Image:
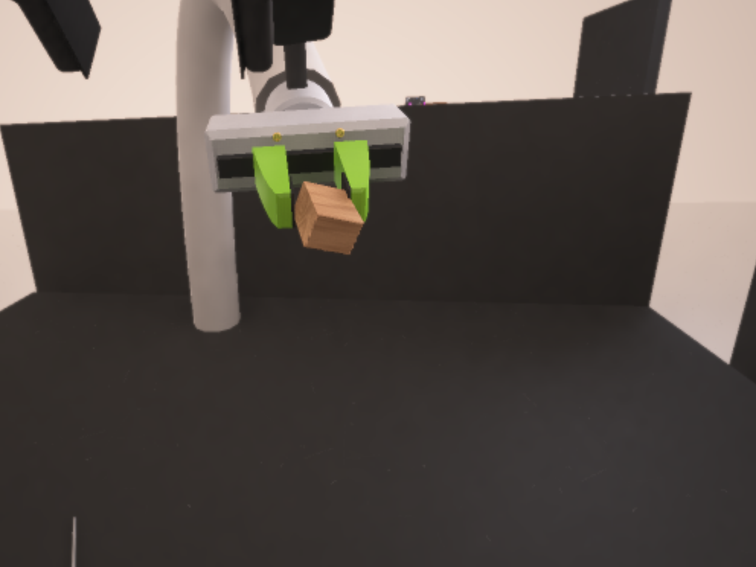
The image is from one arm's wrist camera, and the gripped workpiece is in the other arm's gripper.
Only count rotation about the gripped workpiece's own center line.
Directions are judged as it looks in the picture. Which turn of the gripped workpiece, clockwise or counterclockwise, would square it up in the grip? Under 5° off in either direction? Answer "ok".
counterclockwise
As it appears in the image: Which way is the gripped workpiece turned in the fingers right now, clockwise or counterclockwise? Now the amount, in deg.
21° clockwise
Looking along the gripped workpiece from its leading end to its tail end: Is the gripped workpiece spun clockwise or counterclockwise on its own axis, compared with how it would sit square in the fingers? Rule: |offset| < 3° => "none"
clockwise
